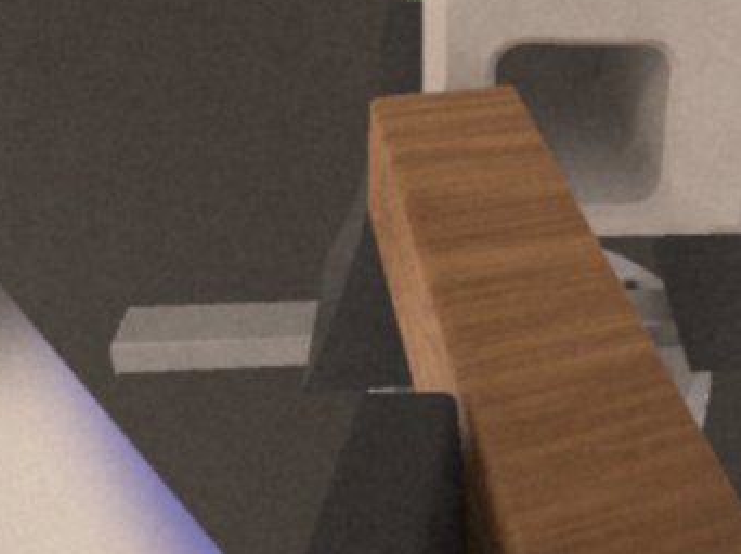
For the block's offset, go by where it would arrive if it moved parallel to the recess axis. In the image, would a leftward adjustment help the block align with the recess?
No

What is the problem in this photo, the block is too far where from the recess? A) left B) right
A

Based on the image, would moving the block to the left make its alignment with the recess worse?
Yes

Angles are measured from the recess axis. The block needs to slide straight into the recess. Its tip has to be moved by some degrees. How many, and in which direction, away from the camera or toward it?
16 degrees, away from the camera.

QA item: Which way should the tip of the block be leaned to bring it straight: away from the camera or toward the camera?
The tip should be leaned 16° away from the camera.

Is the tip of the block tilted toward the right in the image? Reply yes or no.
no

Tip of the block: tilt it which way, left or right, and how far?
11° to the right

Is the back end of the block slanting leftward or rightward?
It slants rightward.

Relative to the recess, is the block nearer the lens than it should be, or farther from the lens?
Nearer
